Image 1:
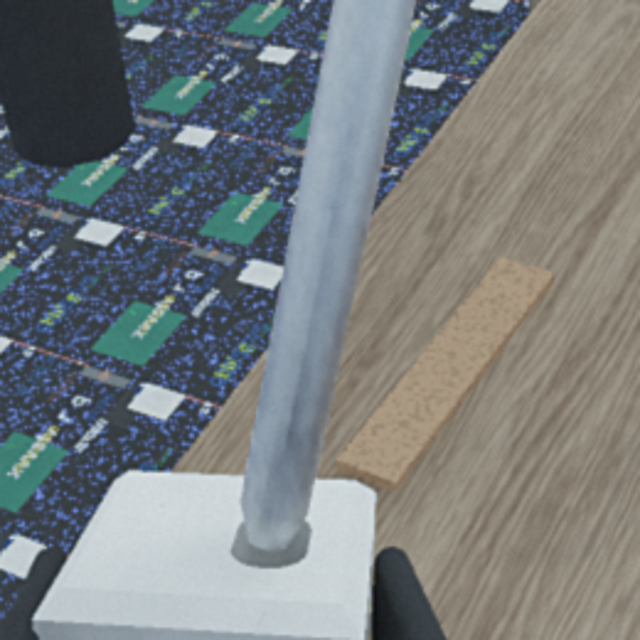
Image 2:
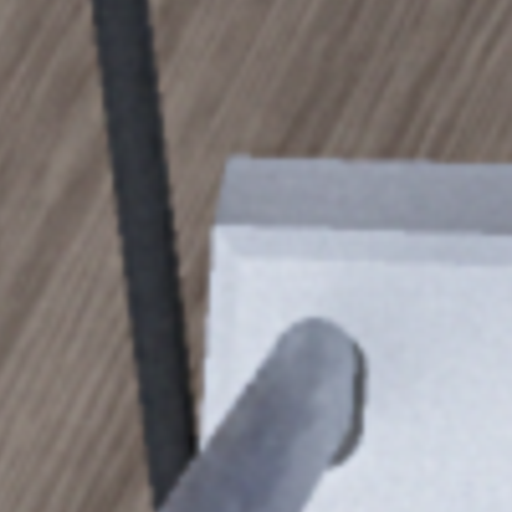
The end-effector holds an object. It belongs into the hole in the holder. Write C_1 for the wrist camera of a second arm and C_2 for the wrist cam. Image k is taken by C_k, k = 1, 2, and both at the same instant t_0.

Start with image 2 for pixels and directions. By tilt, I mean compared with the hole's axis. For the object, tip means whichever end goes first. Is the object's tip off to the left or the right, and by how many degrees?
The right, 10°

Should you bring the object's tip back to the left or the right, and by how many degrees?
The left, 10°

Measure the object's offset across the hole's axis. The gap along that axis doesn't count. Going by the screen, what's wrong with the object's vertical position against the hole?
It's high

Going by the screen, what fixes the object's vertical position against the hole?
Bring it lower

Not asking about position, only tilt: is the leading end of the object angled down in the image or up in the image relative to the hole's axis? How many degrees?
5° up

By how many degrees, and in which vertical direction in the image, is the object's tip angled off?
5° up

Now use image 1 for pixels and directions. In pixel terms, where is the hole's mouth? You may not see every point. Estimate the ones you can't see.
(272, 539)

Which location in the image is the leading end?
(268, 536)

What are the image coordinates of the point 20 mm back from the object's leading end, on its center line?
(308, 340)

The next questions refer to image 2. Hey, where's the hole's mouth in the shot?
(319, 400)

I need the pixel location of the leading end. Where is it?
(321, 370)

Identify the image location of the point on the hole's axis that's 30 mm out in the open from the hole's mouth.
(324, 484)

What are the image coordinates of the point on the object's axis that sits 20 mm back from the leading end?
(278, 441)

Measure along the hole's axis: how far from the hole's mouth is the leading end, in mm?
1.9 mm

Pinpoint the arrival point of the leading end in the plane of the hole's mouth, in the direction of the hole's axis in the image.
(321, 366)

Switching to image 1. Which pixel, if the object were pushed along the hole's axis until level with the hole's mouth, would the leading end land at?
(268, 553)
